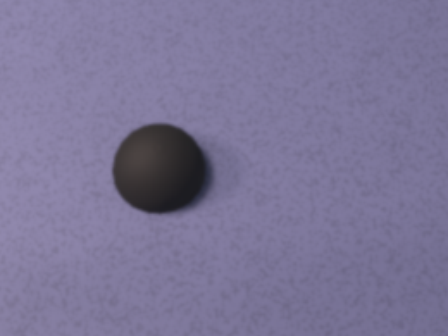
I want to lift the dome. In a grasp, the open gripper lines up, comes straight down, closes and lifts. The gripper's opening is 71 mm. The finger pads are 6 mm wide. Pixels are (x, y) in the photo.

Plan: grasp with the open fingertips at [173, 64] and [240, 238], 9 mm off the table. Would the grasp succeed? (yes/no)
no
